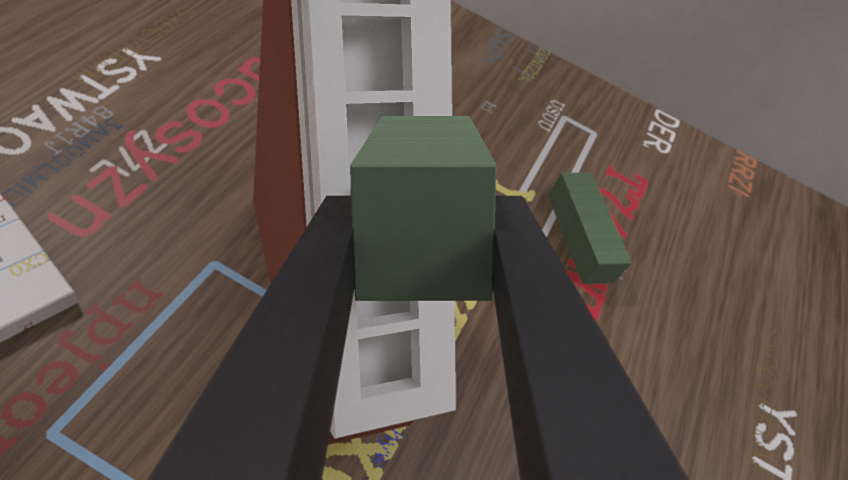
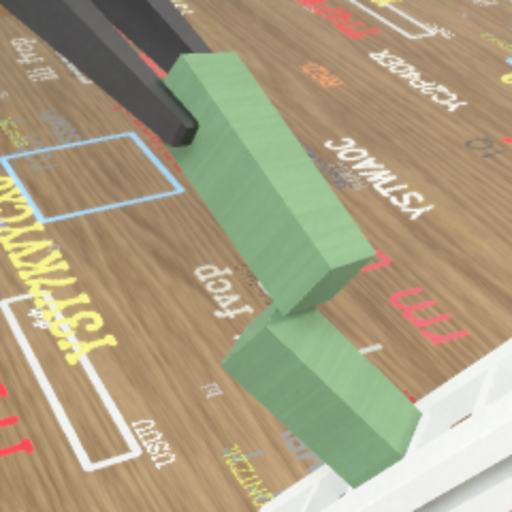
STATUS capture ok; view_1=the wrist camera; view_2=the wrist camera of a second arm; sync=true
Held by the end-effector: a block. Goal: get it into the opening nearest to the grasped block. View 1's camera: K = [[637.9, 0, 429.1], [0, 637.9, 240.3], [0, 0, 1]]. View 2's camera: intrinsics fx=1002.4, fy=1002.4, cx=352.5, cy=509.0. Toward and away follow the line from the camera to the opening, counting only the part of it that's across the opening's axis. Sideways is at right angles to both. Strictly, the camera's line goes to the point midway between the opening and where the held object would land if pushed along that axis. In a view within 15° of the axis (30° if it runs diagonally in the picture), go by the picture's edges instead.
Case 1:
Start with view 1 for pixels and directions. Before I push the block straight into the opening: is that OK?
No. Tilt the block's rear end 9.1° up in the image and 21.6° away from the camera, pivoting on its tip. Move the block 0.26 cm up in the image and 0.33 cm away from the camera. Then slide it straight in.
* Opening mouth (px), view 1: (381, 138)
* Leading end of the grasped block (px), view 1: (425, 159)
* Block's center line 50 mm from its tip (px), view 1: (423, 219)
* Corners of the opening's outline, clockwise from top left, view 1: (346, 103), (413, 101), (415, 170), (349, 175)
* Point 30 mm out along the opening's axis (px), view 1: (423, 146)
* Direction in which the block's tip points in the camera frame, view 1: [0.00, -0.29, 0.96]
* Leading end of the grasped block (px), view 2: (331, 285)
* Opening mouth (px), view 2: (450, 410)
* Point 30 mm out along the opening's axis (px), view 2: (363, 323)
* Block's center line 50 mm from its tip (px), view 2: (208, 109)
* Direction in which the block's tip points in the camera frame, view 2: [0.57, 0.82, -0.02]
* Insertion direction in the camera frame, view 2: [0.70, 0.64, 0.31]
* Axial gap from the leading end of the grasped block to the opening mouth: 4.06 cm
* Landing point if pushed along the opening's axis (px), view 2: (449, 404)
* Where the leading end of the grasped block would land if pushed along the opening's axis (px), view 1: (368, 145)

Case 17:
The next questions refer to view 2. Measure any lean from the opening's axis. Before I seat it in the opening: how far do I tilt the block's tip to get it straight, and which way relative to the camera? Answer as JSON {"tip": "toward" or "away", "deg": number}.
{"tip": "away", "deg": 21.3}

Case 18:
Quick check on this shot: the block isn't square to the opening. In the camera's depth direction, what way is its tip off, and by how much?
Toward the camera, 21.3°
